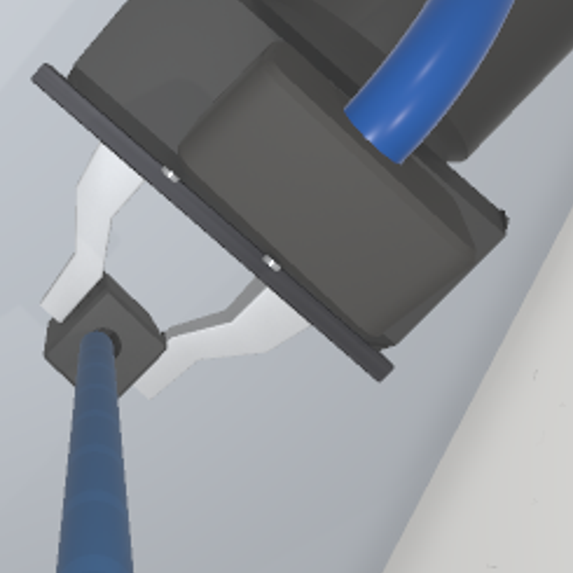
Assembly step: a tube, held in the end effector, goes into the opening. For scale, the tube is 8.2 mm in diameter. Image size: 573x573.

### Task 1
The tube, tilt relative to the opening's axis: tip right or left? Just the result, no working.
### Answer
right

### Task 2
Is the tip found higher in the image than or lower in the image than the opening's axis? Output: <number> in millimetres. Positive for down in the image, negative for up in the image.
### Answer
-0.6
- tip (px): (96, 348)
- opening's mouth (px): (103, 345)
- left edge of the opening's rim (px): (84, 345)
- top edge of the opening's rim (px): (103, 327)
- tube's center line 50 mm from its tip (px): (95, 406)
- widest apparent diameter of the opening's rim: 36 px
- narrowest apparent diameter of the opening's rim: 36 px
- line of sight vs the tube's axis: 12 deg

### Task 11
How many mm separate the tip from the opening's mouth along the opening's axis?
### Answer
Can't tell exactly when looking along the axis: probably 0 to 17 mm. A look from the side would help.
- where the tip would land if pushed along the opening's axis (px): (95, 343)
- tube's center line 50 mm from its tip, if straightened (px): (105, 405)
